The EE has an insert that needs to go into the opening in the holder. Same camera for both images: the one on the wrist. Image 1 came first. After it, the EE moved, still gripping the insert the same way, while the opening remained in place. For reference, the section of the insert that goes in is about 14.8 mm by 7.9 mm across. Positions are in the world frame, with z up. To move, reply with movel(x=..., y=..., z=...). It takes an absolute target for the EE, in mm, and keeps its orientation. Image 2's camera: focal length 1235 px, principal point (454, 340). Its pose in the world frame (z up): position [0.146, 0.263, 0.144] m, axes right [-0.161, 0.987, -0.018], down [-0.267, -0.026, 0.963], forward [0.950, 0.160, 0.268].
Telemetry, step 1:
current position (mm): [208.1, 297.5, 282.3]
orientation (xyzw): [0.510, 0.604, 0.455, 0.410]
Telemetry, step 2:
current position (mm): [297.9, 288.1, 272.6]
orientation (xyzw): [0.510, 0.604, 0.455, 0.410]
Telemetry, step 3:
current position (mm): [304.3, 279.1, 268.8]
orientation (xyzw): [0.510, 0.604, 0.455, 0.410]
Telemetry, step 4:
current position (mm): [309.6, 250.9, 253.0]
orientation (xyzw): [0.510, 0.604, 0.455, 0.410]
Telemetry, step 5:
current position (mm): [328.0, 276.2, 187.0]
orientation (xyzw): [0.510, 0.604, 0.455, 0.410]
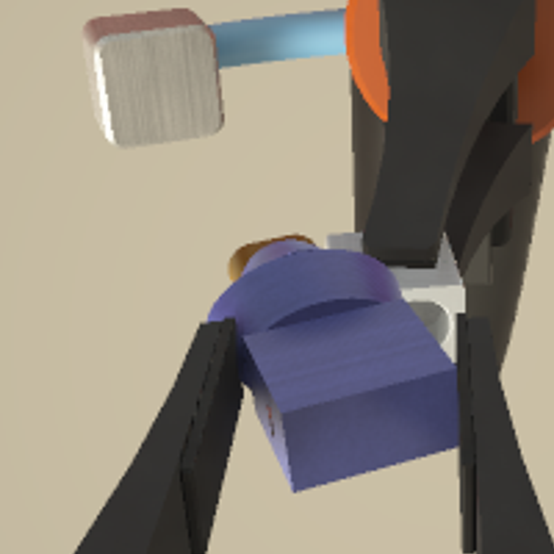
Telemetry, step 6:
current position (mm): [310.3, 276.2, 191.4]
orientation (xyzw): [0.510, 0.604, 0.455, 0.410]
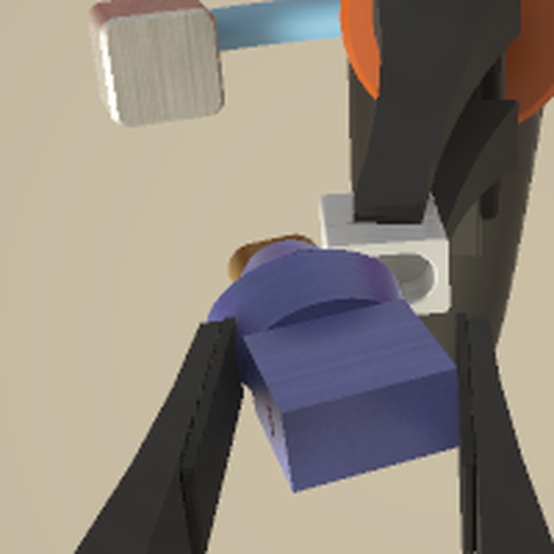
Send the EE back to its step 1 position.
movel(x=208.1, y=297.5, z=282.3)
